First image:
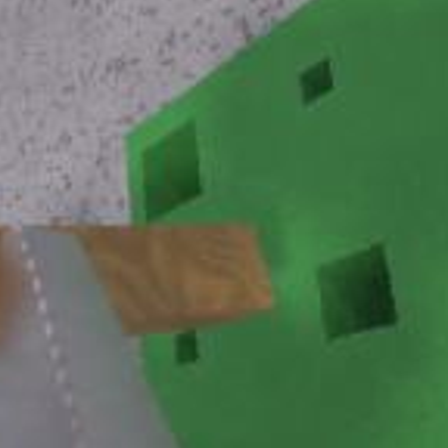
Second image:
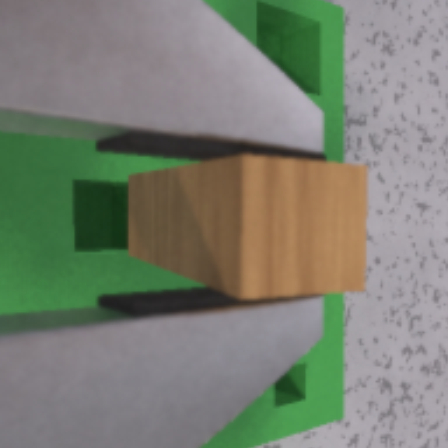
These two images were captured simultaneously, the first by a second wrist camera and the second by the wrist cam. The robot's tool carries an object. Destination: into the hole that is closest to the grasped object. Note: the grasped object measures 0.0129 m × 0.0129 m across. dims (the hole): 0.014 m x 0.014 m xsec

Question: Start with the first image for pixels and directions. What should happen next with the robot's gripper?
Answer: Swing the object's tail end 10.0 degrees up in the image and 7.0 degrees away from the camera, pivoting on its tip. Move the object 1.3 mm up in the image and 0.7 mm away from the camera. Then push it straight in.
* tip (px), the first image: (232, 277)
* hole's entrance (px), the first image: (353, 293)
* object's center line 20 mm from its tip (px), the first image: (135, 283)
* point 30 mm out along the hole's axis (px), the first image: (221, 266)
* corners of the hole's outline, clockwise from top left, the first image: (314, 267), (381, 242), (397, 322), (326, 341)
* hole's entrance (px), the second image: (113, 216)
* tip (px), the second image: (171, 215)
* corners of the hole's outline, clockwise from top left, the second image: (74, 179), (148, 183), (148, 250), (74, 252)
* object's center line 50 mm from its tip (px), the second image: (297, 227)
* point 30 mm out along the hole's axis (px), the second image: (185, 215)
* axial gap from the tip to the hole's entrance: 28.0 mm
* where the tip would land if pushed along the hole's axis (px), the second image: (105, 216)
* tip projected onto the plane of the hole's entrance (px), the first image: (355, 301)

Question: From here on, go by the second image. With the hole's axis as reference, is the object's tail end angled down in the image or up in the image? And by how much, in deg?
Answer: down, 1.5 degrees
